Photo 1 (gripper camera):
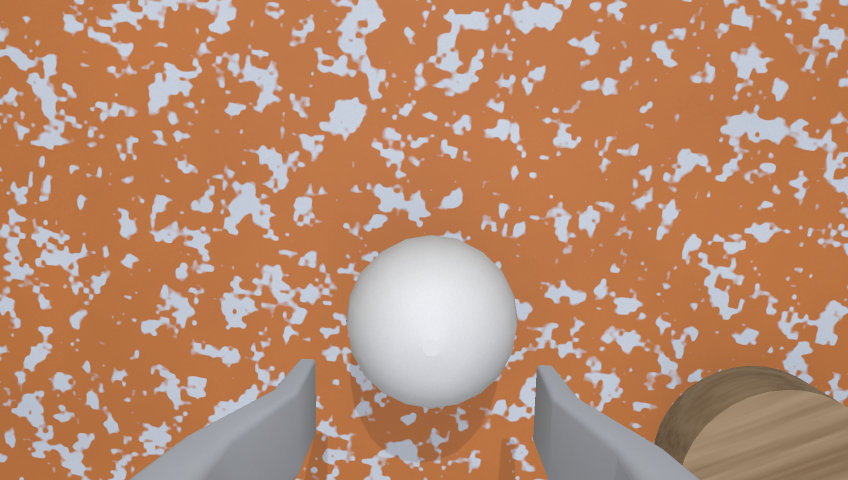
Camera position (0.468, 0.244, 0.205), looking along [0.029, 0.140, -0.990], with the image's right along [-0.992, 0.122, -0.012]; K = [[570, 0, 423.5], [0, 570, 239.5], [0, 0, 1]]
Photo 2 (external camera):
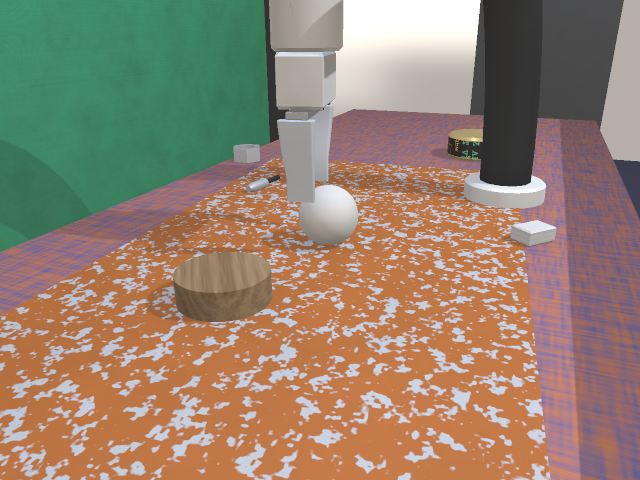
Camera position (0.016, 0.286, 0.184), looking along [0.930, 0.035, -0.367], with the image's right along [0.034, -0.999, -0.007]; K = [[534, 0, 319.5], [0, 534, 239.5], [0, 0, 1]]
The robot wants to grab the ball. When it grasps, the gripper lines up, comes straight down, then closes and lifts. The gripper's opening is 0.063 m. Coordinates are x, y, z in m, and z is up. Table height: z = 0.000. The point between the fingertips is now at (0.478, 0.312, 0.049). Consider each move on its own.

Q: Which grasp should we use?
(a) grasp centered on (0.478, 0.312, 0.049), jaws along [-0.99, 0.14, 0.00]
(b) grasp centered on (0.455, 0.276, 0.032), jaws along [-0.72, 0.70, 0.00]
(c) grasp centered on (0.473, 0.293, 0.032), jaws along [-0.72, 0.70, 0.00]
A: (c)

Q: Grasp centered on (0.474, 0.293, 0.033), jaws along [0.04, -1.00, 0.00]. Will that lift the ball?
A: Yes.

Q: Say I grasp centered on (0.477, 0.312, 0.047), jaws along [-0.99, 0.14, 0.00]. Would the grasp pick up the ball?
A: No.

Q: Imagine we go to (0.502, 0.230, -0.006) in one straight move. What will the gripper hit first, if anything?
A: The ball

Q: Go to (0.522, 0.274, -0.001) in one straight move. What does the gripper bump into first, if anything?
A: The ball

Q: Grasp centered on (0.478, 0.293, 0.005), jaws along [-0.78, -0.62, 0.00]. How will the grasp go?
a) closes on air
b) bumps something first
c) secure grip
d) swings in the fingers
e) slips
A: c

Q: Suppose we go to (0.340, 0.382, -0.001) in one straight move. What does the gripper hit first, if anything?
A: The ball
